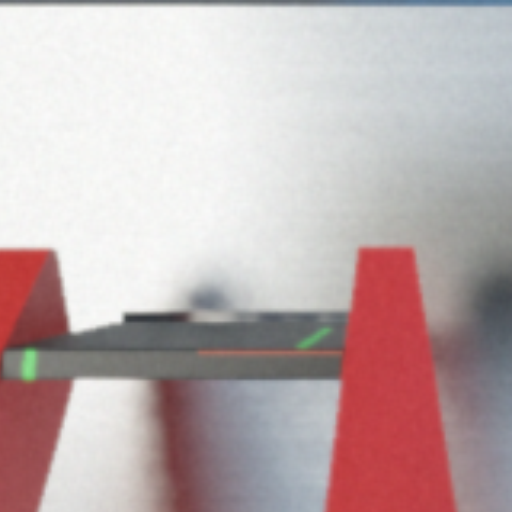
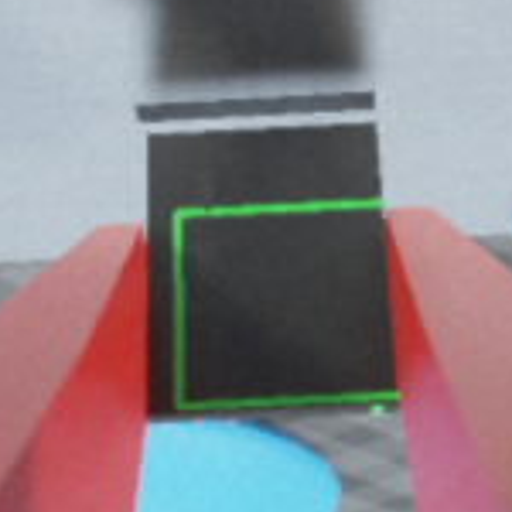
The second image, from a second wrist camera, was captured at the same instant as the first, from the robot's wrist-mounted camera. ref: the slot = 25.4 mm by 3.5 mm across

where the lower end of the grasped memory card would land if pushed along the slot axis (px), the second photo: (261, 106)
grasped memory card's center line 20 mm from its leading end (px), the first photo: (203, 350)
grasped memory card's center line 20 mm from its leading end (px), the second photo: (268, 302)
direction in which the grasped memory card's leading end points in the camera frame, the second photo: [-0.04, -0.89, 0.45]
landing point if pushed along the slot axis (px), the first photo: (248, 331)
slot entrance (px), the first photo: (254, 331)
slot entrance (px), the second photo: (255, 107)

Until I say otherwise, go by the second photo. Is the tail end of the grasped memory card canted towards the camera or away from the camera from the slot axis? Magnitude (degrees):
0°
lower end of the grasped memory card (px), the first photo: (243, 333)
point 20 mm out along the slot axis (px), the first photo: (217, 348)

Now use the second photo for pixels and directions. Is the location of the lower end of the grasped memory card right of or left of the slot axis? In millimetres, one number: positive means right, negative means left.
1
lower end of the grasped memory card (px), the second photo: (262, 131)
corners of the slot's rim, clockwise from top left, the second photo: (133, 104), (376, 90), (375, 110), (138, 123)

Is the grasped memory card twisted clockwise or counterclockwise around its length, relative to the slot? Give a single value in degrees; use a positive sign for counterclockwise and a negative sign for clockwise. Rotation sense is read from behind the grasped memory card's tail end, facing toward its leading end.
0
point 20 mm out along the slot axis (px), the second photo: (262, 274)
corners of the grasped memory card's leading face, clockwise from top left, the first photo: (113, 321), (373, 321), (372, 345), (112, 345)
